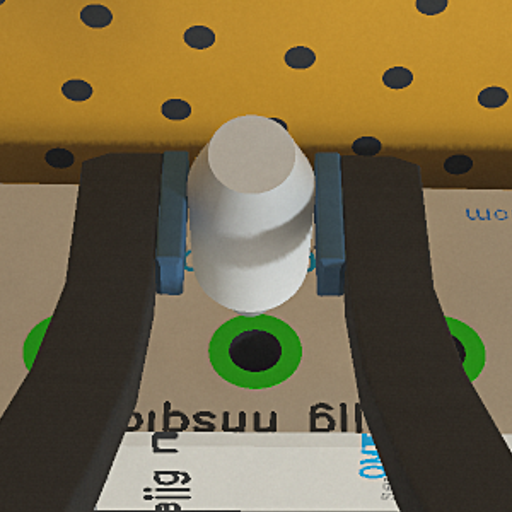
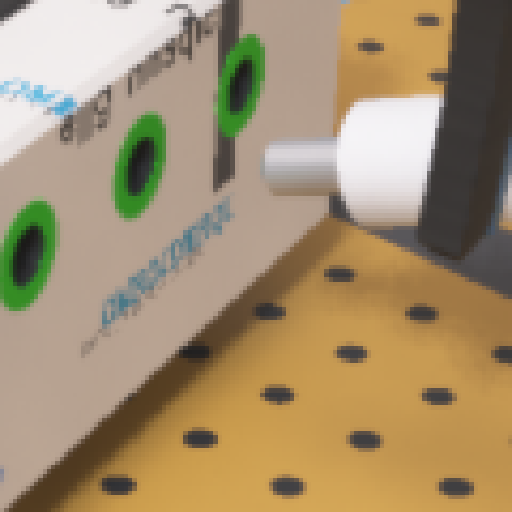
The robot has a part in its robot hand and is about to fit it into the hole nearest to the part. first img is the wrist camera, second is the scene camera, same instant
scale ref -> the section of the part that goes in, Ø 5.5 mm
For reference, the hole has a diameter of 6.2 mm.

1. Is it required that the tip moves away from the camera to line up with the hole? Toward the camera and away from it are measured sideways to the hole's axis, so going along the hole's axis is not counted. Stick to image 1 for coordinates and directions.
Yes
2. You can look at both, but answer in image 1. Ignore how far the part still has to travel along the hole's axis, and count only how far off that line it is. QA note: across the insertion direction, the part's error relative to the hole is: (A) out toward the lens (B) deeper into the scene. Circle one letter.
A
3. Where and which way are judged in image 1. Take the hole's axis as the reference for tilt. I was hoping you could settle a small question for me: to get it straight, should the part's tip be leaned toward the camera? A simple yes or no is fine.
Yes
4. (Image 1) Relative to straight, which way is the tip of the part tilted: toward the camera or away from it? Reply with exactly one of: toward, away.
away
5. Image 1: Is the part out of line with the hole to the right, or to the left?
left
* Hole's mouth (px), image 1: (255, 350)
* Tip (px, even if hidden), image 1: (250, 295)
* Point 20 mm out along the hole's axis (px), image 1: (257, 237)
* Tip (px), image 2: (270, 168)
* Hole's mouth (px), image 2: (140, 166)
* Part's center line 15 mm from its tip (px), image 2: (405, 162)
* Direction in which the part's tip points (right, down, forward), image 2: [-0.86, -0.08, 0.51]
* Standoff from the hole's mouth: 14.4 mm
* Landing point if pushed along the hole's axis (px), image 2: (144, 132)
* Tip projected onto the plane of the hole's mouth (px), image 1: (249, 374)
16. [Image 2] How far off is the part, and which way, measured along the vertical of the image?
3.3 mm toward the top
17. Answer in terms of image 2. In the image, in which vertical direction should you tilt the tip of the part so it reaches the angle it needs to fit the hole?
Up
